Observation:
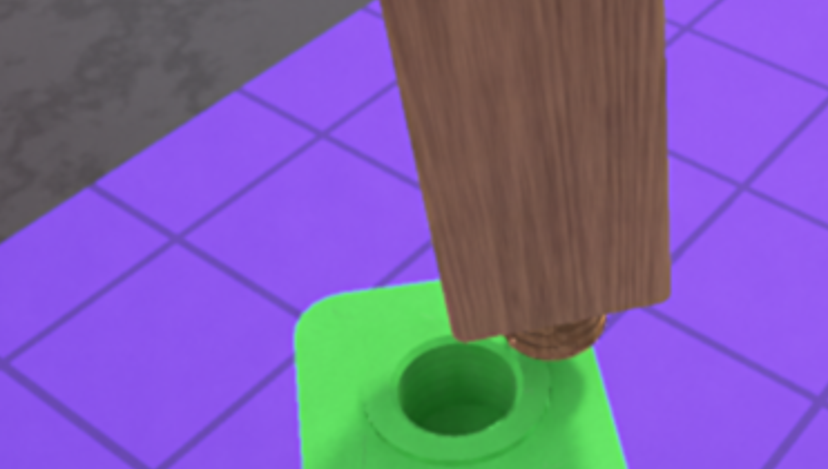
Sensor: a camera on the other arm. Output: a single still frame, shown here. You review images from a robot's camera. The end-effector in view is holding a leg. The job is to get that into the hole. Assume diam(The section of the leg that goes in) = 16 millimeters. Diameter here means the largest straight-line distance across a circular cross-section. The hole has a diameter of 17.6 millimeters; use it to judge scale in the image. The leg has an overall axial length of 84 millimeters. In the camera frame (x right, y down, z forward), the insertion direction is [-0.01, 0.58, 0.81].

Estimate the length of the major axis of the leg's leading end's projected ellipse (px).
99 px
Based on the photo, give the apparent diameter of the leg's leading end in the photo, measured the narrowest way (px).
76 px
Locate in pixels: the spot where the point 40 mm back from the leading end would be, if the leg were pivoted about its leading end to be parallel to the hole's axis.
(552, 82)
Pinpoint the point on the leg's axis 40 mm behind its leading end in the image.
(525, 93)
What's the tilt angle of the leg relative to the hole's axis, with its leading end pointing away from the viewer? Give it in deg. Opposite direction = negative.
2
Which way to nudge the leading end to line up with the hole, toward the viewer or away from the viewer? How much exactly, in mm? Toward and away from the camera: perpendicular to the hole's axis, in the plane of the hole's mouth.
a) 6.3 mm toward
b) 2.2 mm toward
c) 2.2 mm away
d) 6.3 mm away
a
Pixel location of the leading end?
(554, 321)
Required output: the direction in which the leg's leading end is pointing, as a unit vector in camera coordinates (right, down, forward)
[0.06, 0.54, 0.84]
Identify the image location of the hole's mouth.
(456, 384)
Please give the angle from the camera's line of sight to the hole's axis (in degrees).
40°
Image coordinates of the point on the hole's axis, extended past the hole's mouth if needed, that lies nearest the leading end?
(453, 359)
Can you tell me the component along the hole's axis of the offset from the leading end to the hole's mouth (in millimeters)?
5.4 mm
